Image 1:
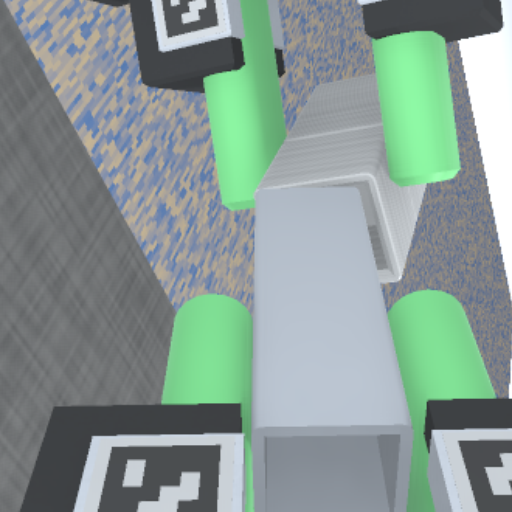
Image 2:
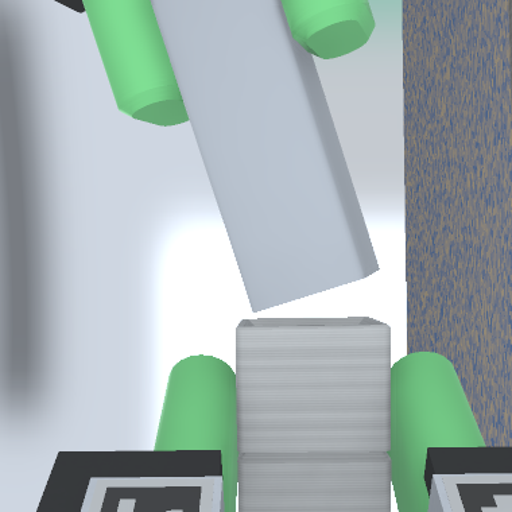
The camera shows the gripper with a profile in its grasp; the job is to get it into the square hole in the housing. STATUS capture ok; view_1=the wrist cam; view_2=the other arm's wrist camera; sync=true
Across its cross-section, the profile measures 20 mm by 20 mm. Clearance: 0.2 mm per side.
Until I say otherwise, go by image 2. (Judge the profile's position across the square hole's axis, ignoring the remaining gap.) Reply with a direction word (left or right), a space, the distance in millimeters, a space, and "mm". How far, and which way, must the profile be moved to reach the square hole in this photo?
left 2 mm
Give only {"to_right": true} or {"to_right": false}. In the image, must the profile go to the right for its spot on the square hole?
{"to_right": false}
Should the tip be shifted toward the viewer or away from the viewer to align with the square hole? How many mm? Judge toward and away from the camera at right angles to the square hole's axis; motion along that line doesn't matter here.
5 mm away
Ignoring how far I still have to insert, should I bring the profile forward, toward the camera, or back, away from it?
I should bring it back.
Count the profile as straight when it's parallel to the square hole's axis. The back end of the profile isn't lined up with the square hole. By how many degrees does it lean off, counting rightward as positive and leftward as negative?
-17°
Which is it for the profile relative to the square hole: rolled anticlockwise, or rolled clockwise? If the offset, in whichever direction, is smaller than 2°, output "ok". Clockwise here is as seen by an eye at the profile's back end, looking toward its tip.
Clockwise
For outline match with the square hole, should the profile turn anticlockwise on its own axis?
Yes
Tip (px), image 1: (307, 233)
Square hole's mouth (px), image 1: (327, 236)
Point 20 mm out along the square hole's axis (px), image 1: (303, 294)
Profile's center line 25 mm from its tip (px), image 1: (313, 303)
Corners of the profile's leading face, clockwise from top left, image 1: (255, 188), (359, 186), (356, 275), (257, 277)
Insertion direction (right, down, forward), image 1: [0.28, -0.58, 0.77]
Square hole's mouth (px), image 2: (309, 321)
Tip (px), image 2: (319, 290)
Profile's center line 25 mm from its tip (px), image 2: (274, 153)
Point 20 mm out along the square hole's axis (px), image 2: (307, 210)
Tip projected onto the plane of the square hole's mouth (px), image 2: (319, 322)
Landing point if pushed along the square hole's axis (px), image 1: (314, 218)
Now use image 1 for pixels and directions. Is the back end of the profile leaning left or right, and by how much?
Right, 14°
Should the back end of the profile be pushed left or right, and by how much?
Left, 14°
